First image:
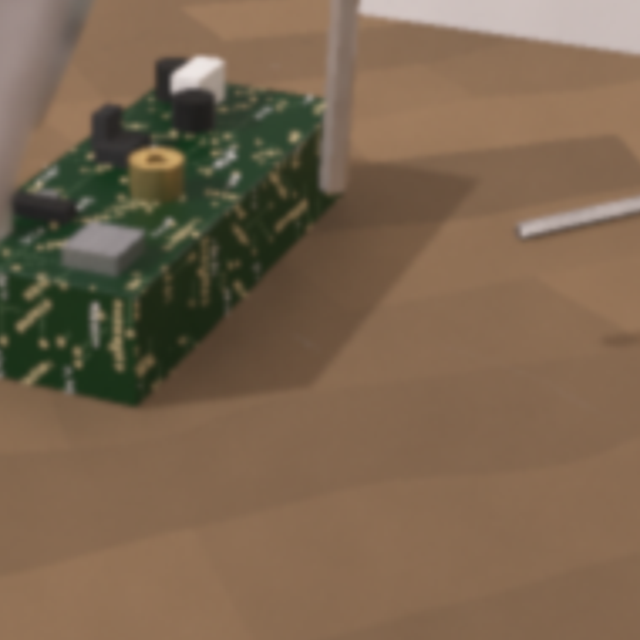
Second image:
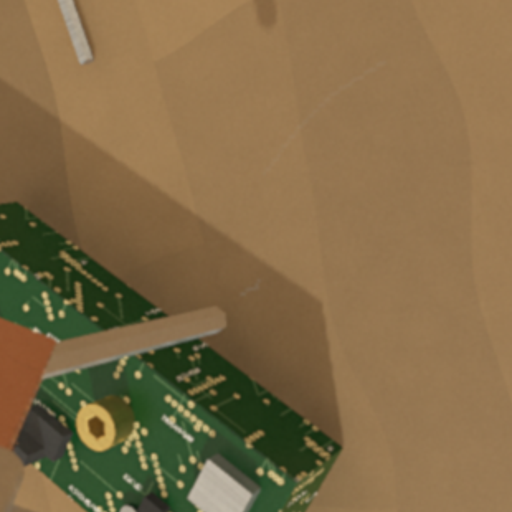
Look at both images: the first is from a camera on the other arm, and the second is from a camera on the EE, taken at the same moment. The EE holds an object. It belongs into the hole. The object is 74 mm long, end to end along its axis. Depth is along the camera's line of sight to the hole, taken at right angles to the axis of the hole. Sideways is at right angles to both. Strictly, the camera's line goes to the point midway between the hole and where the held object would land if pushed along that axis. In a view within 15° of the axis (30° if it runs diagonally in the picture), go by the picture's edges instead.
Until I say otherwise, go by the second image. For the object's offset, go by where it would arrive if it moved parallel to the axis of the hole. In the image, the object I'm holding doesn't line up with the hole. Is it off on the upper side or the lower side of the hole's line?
upper
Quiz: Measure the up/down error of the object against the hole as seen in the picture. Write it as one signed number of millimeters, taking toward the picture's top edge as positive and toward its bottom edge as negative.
+8.6 mm
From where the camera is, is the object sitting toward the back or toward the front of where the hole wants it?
front
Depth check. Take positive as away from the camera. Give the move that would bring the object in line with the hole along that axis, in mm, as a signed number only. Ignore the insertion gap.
+37.6
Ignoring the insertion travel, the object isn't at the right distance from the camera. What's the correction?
Move it farther from the camera.
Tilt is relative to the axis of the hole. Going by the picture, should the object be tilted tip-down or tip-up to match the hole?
tip-up
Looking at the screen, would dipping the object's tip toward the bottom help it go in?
No
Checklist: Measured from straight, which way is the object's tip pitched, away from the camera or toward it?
The tip is pitched 3° toward the camera.
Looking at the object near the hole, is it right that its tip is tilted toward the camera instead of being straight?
Yes
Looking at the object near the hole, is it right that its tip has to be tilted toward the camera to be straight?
No
